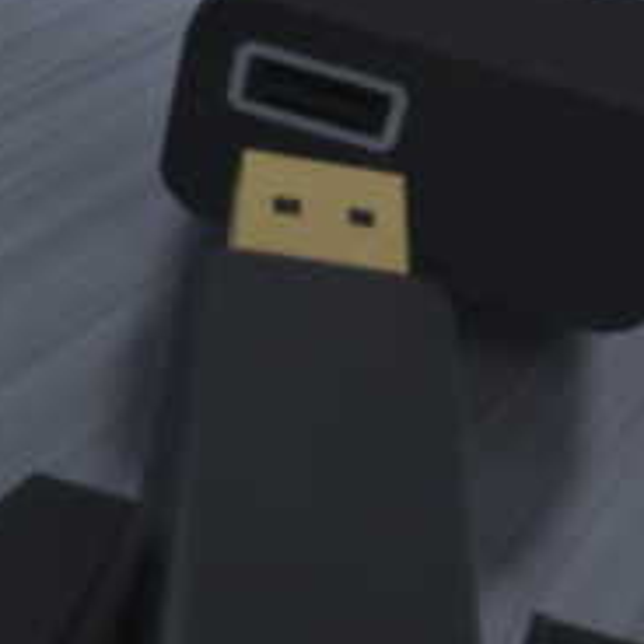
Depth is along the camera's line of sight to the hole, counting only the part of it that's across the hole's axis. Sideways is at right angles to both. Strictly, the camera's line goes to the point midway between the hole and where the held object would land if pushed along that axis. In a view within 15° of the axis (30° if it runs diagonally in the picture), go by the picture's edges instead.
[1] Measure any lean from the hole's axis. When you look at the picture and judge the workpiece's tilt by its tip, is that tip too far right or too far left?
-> The tip is too far left.
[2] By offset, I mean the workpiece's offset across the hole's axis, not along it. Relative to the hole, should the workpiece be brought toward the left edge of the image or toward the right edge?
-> It should be brought toward the left edge.
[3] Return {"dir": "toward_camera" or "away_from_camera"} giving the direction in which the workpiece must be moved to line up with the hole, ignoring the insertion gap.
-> {"dir": "away_from_camera"}
